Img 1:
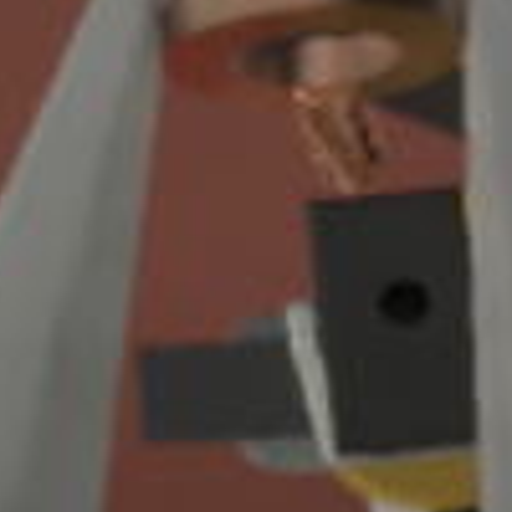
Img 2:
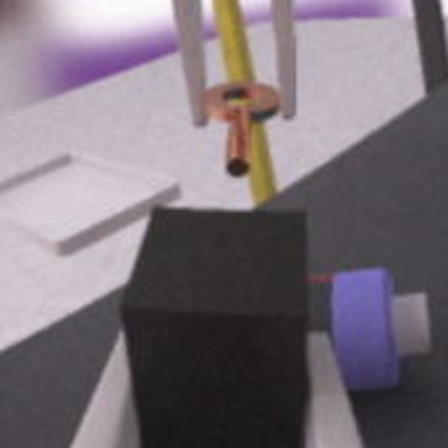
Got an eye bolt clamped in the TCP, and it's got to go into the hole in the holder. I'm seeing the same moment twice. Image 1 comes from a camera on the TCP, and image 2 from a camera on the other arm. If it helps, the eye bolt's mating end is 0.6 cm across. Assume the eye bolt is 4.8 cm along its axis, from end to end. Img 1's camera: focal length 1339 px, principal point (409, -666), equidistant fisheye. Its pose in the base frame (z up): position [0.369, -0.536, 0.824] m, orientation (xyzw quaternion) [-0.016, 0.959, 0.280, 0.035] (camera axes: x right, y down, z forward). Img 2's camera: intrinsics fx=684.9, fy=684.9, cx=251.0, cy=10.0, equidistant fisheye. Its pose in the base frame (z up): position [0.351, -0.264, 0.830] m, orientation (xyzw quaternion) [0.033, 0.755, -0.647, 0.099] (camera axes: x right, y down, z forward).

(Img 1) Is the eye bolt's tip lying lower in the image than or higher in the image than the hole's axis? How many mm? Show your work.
Tip at (352, 165), hole at (404, 302)
Gap along the axis ≈ 56.6 mm
Pushed straight in, it lands at (367, 267)
Its miss has a component of 34.4 px up in the image
Scale that way ≈ 6.94 px/mm
Offset = 34.4 / 6.94 = 5.0 mm
Final answer: 5.0 mm higher
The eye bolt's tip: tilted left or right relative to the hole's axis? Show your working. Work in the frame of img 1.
Tip at (352, 165)
30 mm back along its center line: (323, 70)
If it were straight, that would be at (337, 68)
The difference has a component of 14.3 px left
At about 13.17 px/mm, that's 14.3 / 13.17 = 1.1 mm
Its tail end leans asin(1.1 / 30) = 2° that way, so its tip points right
Final answer: right
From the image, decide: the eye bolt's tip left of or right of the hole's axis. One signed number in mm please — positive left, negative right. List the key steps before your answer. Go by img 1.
Tip at (352, 165), hole at (404, 302)
Gap along the axis ≈ 56.6 mm
Pushed straight in, it lands at (367, 267)
Its miss has a component of 37.3 px left
Scale that way ≈ 7.66 px/mm
Offset = 37.3 / 7.66 = 4.9 mm
Final answer: 4.9
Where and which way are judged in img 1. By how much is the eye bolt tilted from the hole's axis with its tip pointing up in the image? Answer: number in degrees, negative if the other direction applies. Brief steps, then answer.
Tip at (352, 165)
30 mm back along its center line: (323, 70)
If it were straight, that would be at (337, 68)
The difference has a component of 2.2 px down in the image
At about 11.87 px/mm, that's 2.2 / 11.87 = 0.2 mm
Its tail end leans asin(0.2 / 30) = 0° that way
Final answer: 0
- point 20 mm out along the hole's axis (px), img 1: (404, 277)
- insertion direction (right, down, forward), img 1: [0.00, 0.77, 0.64]
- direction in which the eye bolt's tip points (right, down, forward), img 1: [0.04, 0.77, 0.64]
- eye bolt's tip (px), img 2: (237, 167)
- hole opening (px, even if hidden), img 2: (237, 313)
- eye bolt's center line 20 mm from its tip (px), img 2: (240, 129)
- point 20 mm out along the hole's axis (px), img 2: (245, 240)
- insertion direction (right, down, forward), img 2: [-0.05, 0.28, -0.96]
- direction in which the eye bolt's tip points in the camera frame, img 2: [-0.02, 0.28, -0.96]
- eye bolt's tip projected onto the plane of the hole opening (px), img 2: (211, 337)
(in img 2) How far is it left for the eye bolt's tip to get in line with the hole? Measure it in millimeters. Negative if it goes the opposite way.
-3.6
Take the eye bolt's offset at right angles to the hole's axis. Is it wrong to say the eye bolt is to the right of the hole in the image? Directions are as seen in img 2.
Yes
